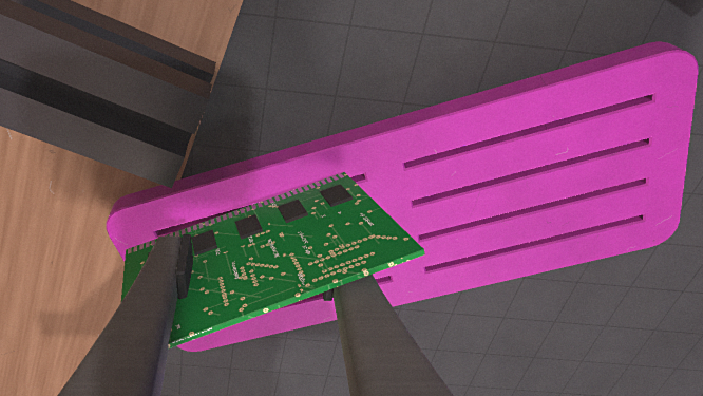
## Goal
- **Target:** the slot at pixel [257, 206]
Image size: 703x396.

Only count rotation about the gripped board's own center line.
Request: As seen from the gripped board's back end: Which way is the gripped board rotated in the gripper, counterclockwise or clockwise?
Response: counterclockwise
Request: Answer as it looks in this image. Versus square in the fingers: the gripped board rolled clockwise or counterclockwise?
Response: counterclockwise
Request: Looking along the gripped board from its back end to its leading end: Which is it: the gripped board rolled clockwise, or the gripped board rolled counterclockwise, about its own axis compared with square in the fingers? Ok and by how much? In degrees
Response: counterclockwise, 16.9 deg
